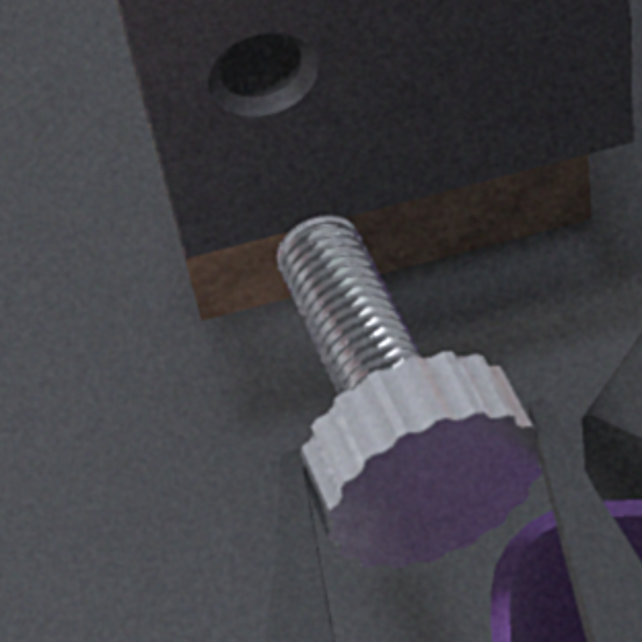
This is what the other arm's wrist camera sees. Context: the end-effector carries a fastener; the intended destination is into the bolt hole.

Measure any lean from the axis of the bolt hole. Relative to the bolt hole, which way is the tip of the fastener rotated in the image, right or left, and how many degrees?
Left, 7 degrees
